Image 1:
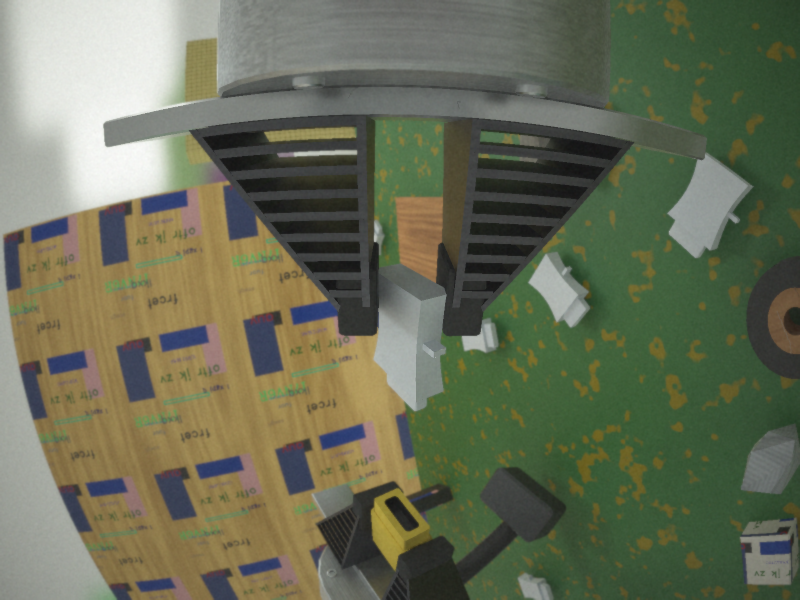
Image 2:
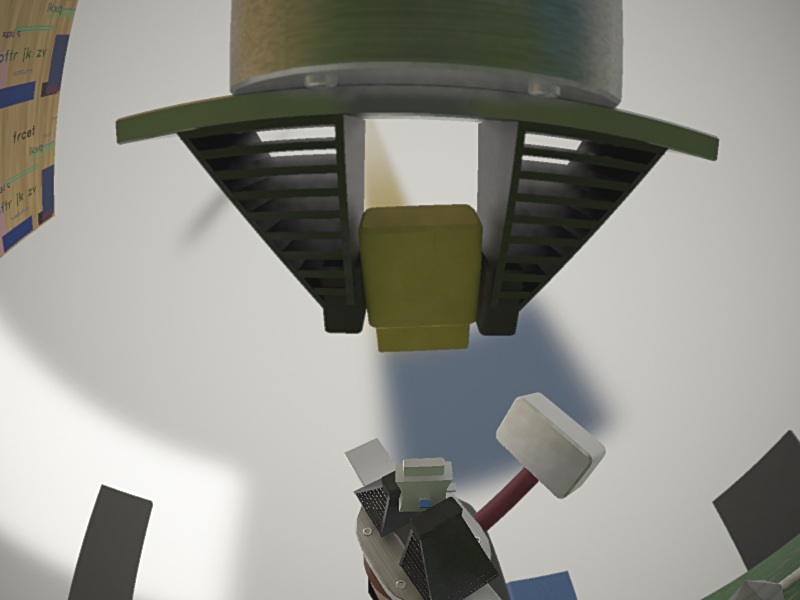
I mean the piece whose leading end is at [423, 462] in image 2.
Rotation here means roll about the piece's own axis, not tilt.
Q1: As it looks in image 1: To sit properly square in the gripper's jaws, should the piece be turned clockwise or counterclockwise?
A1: Clockwise
